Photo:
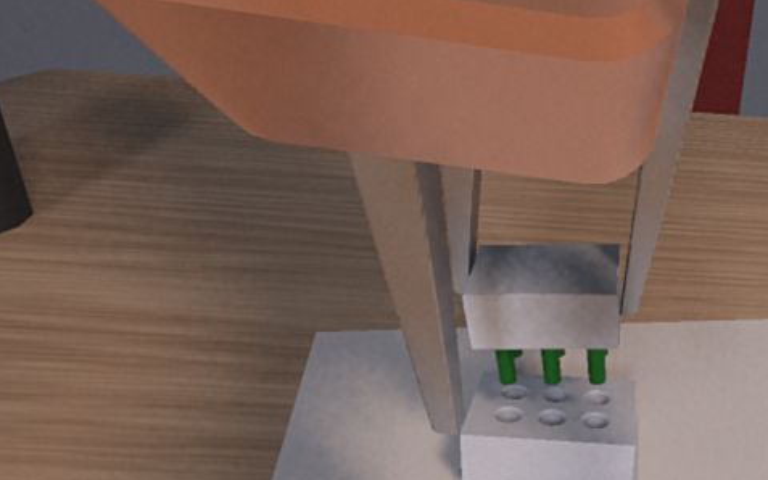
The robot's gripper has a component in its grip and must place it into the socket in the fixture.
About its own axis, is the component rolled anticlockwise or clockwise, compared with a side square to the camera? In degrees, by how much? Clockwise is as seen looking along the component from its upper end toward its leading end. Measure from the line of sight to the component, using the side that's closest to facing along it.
9° clockwise
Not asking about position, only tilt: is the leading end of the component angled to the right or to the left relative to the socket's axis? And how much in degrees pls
6° right
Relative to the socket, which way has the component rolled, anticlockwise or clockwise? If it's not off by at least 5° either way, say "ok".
ok
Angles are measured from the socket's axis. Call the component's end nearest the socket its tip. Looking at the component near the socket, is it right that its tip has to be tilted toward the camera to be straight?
Yes
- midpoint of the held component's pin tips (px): [555, 366]
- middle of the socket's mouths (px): [554, 405]
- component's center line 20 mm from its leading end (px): [548, 305]
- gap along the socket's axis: 12.9 mm
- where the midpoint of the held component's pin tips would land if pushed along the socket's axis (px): [553, 405]
